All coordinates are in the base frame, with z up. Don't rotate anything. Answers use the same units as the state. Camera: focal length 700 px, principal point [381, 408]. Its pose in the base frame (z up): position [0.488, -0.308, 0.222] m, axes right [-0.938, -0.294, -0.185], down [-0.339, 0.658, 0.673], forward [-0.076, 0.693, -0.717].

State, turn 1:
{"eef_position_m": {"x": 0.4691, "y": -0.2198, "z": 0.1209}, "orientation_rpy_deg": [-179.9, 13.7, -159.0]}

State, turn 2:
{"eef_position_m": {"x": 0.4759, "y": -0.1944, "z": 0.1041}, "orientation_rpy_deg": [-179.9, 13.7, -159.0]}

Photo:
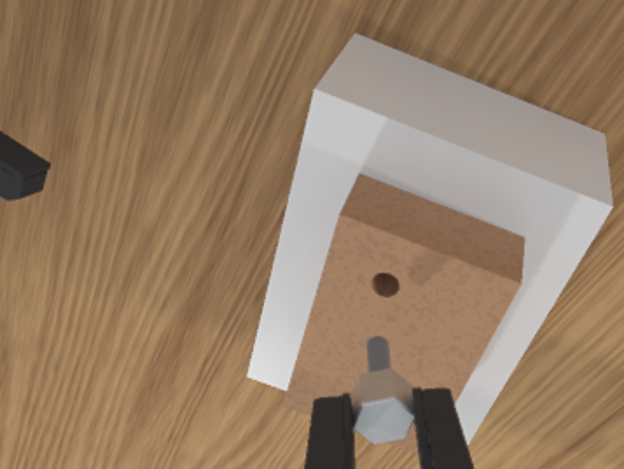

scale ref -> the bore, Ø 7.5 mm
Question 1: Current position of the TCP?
{"x": 0.4759, "y": -0.1944, "z": 0.1041}
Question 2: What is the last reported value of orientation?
[-179.9, 13.7, -159.0]
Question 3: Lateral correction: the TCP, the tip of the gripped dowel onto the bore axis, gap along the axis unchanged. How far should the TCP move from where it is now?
{"x": 0.0032, "y": -0.0098, "z": 0.0000}
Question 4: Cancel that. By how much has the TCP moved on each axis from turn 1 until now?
{"x": 0.0068, "y": 0.0254, "z": -0.0168}
